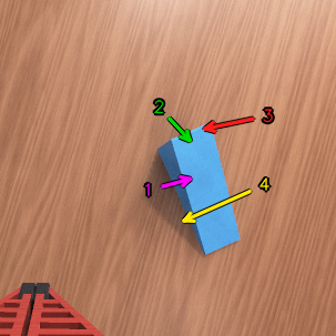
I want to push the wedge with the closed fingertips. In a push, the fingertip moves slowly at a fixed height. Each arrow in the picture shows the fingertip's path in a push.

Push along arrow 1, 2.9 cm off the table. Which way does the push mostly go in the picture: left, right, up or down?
right

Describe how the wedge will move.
It slides along with almost no turn.
